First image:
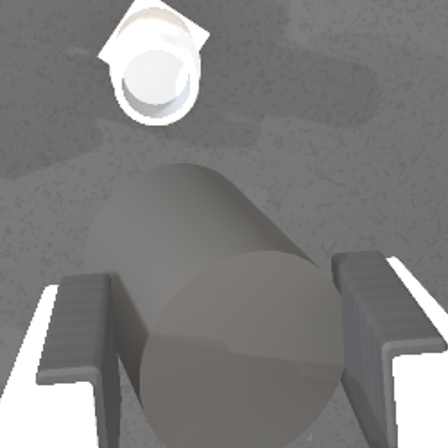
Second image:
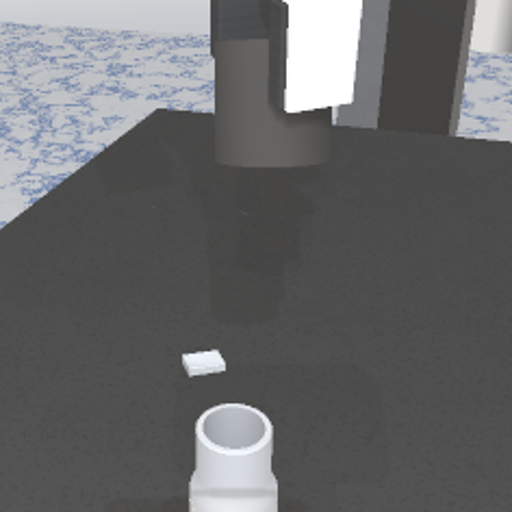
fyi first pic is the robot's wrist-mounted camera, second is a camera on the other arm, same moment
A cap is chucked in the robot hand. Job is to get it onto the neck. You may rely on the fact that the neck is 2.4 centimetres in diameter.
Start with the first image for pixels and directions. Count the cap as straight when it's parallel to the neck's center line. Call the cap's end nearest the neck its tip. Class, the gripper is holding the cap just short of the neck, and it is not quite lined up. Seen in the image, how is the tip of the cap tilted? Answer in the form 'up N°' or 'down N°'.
up 5.0°
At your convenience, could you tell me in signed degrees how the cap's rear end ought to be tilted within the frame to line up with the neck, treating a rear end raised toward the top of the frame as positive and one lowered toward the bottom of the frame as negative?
+5.0°
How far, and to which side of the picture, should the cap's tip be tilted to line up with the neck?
17.4° to the right
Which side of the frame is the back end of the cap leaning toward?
Right
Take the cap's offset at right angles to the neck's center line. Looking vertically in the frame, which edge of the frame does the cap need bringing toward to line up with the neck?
The top edge
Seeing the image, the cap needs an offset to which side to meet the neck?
The left
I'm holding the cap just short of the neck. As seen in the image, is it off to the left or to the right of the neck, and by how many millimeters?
To the right, 1.2 mm
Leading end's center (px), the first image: (170, 248)
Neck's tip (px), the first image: (156, 84)
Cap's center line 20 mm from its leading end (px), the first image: (215, 312)
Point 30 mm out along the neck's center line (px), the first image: (158, 108)
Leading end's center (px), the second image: (272, 161)
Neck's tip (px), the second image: (233, 427)
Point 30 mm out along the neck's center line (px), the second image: (234, 350)
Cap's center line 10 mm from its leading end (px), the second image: (272, 123)
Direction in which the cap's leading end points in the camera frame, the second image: [0.03, 0.98, 0.22]
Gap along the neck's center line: 89.2 mm
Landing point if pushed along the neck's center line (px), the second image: (264, 419)
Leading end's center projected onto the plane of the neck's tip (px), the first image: (160, 121)
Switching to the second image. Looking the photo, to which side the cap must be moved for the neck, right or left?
Left
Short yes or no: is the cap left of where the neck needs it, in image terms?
No
